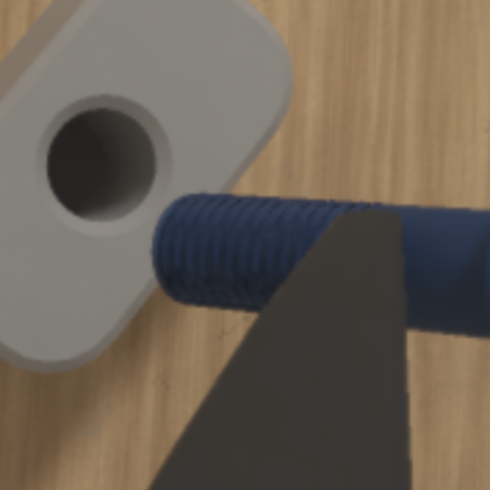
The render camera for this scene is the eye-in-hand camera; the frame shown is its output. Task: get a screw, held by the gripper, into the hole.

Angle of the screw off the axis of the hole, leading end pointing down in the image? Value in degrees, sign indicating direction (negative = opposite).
-1
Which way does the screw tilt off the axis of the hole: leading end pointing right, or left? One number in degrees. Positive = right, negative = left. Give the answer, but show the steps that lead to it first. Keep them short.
Leading end at [189, 248]
30 mm back along its center line: [453, 270]
If it were straight, that would be at [291, 271]
The difference has a component of 179.0 px right
At about 12.42 px/mm, that's 179.0 / 12.42 = 14.4 mm
Its tail end leans asin(14.4 / 30) = 29° that way, so its leading end points left
Answer: -29
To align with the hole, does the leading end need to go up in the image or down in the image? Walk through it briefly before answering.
Leading end at [189, 248], hole at [104, 165]
Gap along the axis ≈ 22.1 mm
Pushed straight in, it lands at [134, 235]
Its miss has a component of 70.8 px down in the image
Scale that way ≈ 10.09 px/mm
Offset = 70.8 / 10.09 = 7.0 mm
Answer: up
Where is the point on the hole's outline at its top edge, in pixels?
[105, 108]
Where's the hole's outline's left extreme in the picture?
[48, 165]
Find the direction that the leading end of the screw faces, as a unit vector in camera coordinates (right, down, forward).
[-0.71, 0.10, 0.70]
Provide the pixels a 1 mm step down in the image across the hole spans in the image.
10.1
